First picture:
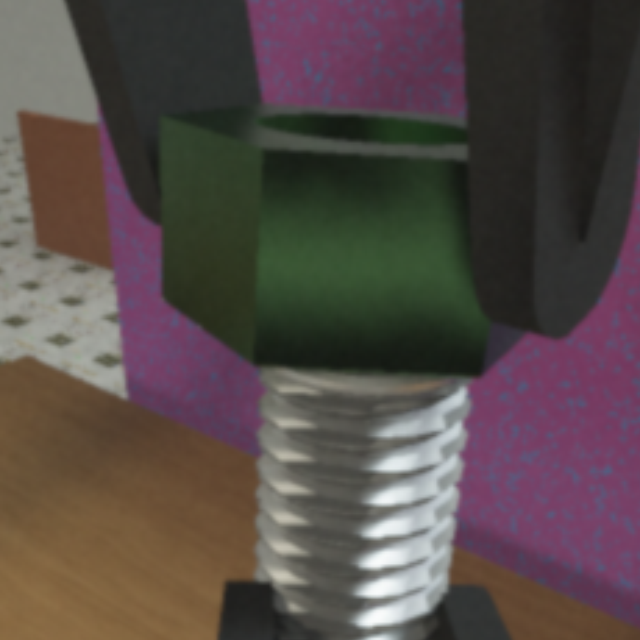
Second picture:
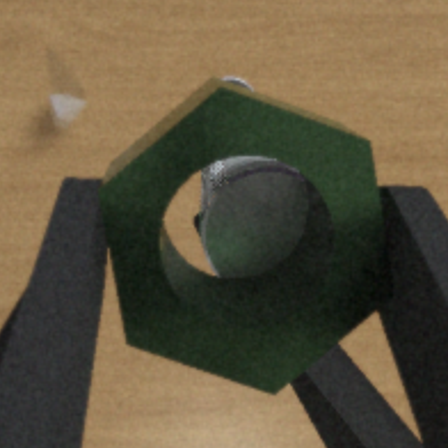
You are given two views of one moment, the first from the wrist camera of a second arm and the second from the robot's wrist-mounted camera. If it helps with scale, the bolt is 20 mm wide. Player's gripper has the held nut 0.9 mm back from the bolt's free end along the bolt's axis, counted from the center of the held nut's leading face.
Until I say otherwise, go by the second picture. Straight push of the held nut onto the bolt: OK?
Not yet. Tilt the held nut's rear end 2° left, pivoting on its leading end. Shift the held nut 3.6 mm right and 5.4 mm away from the camera. Then slide it straight on.
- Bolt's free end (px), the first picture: [367, 342]
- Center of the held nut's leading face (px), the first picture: [352, 312]
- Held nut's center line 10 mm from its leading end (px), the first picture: [362, 207]
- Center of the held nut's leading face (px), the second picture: [235, 206]
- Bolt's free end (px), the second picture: [269, 235]
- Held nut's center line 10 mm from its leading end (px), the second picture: [242, 226]
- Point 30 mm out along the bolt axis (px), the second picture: [296, 322]
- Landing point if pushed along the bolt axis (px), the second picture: [235, 205]
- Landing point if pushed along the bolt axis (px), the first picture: [351, 321]

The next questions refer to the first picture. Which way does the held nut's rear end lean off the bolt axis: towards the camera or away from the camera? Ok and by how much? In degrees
1° towards
